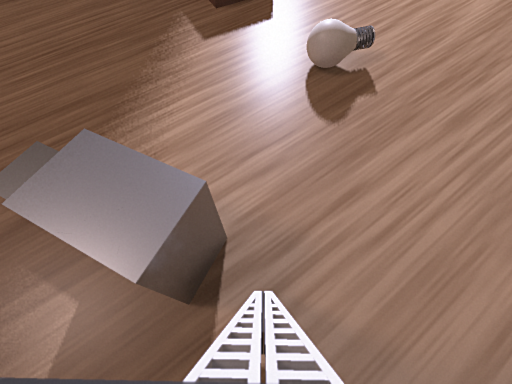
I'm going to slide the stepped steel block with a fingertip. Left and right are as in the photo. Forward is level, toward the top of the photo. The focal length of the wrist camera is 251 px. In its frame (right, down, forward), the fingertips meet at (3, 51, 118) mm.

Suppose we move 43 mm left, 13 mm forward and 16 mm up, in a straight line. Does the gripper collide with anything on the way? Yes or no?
Yes

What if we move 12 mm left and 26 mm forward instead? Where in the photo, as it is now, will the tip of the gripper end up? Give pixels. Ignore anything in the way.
(239, 245)

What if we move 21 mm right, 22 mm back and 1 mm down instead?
(312, 354)
